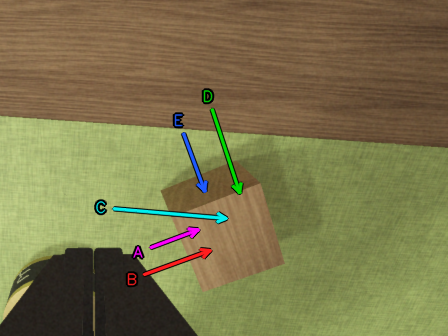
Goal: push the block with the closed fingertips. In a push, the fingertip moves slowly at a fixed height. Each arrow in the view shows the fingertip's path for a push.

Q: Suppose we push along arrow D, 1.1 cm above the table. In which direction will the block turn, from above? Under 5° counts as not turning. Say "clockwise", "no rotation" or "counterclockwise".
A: clockwise
